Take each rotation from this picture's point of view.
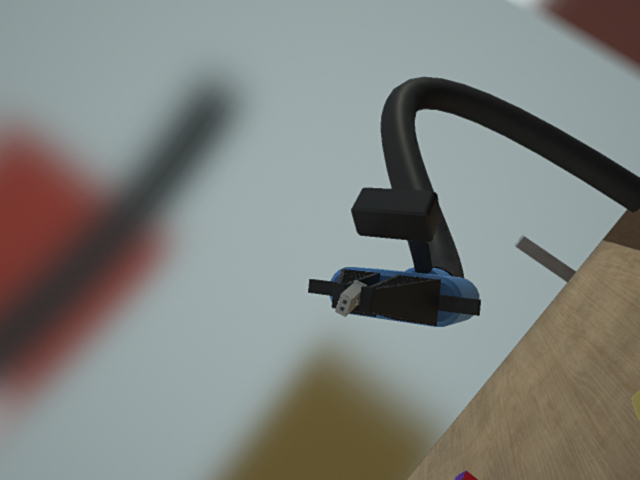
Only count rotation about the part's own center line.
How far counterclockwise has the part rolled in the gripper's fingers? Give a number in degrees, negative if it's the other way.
-21

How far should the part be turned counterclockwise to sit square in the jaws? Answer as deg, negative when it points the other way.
21
